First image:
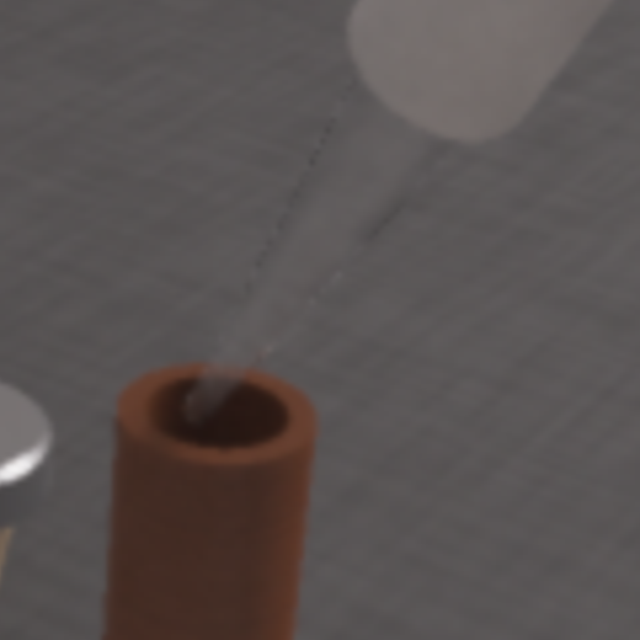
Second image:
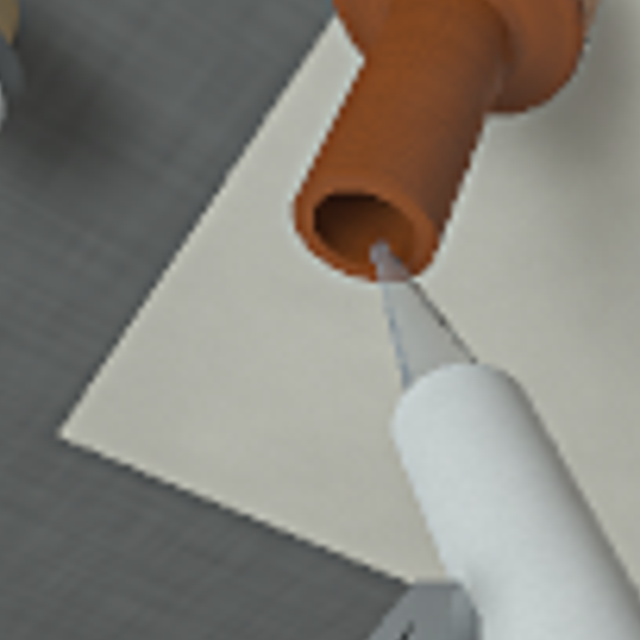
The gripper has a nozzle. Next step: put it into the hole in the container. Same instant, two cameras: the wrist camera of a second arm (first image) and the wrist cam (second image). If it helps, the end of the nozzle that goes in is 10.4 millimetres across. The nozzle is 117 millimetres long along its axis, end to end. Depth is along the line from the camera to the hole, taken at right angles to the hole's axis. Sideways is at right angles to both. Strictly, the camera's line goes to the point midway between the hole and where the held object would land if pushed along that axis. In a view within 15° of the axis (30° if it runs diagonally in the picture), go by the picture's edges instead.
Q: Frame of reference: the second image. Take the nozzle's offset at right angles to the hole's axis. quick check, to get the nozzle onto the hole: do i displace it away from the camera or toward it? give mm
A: toward the camera, 1.4 mm
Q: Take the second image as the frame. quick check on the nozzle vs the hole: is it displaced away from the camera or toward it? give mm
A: away from the camera, 1.4 mm
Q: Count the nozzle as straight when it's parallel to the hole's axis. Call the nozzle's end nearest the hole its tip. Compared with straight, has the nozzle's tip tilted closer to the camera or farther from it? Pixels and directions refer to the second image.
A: Farther from the camera.
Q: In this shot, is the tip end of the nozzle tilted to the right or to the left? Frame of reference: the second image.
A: It's tilted to the left.
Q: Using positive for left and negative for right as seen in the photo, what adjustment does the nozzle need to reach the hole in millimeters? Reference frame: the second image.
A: +2.5 mm
